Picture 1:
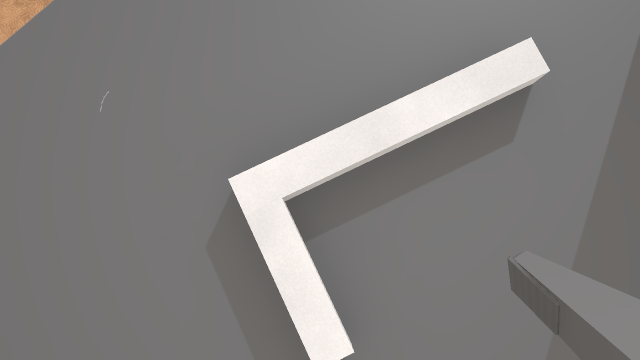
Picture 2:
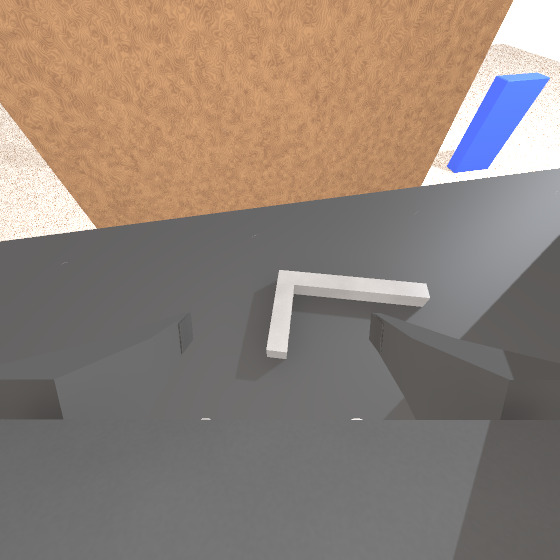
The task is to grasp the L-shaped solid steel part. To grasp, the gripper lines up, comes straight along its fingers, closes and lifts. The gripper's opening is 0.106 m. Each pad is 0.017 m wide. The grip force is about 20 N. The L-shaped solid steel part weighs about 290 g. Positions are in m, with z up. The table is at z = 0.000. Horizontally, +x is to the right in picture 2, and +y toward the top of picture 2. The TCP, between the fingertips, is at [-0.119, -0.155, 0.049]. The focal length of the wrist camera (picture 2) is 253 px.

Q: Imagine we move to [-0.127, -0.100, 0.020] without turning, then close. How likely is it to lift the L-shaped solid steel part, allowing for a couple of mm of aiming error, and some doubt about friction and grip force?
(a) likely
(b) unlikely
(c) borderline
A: b
